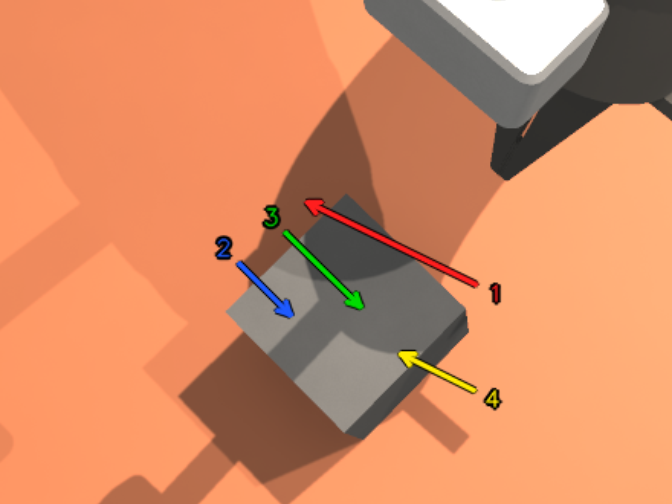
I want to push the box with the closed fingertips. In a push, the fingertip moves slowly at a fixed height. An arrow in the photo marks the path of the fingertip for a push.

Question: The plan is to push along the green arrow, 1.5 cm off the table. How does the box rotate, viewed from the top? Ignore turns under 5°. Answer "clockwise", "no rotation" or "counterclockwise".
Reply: clockwise
